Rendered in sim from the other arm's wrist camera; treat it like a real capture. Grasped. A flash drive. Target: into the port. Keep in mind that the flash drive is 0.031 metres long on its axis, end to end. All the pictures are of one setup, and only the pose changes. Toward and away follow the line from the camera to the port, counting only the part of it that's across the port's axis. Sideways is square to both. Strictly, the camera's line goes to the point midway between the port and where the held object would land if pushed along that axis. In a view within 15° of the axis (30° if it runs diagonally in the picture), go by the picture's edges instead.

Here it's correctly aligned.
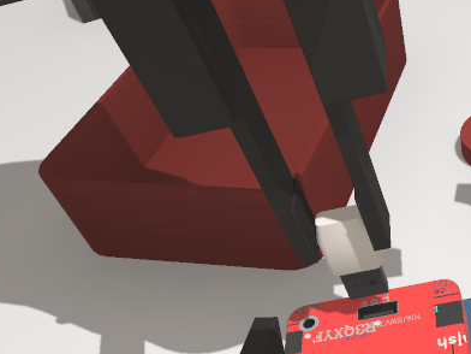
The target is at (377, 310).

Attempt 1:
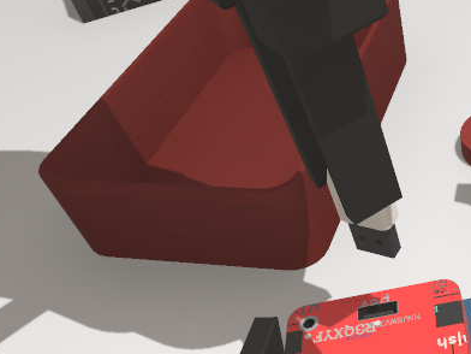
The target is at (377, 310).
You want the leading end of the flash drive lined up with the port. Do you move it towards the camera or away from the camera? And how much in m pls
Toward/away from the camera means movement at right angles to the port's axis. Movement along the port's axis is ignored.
away, 0.0049 m
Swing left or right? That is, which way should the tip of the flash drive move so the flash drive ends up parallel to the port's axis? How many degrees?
right, 2°
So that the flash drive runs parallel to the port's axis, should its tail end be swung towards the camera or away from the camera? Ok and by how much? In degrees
away, 4°
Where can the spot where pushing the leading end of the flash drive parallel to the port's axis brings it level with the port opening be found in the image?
(402, 312)
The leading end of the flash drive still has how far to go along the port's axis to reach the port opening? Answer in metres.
0.0280 m

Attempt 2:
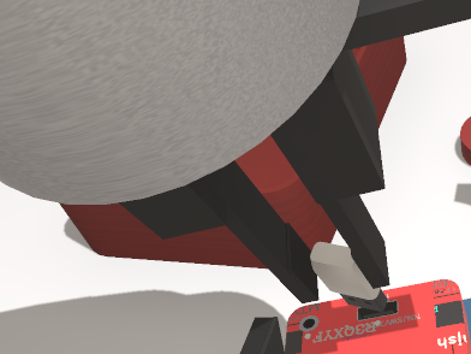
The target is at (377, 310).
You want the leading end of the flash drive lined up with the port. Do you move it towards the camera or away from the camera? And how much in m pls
away, 0.0031 m
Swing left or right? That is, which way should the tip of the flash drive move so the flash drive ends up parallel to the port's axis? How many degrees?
left, 6°
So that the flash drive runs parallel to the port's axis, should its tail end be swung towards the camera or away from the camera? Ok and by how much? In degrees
away, 16°
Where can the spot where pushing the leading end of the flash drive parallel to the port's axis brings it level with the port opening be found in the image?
(375, 319)
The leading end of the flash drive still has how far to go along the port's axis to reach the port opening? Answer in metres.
0.0084 m

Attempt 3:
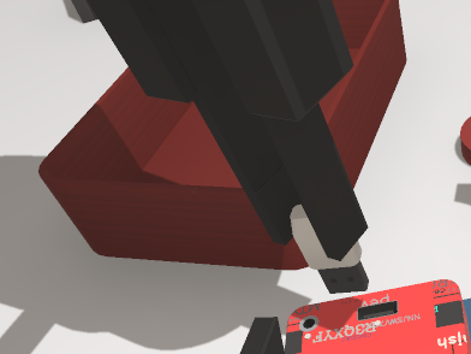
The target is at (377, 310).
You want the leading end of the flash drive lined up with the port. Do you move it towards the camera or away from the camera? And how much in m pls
towards, 0.0023 m
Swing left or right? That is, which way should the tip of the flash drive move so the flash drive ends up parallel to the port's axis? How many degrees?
left, 1°
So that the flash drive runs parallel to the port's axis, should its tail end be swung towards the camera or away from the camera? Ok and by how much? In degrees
towards, 1°
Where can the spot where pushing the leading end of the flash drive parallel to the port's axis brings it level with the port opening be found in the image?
(360, 312)
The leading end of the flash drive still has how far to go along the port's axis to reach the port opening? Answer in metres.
0.0117 m
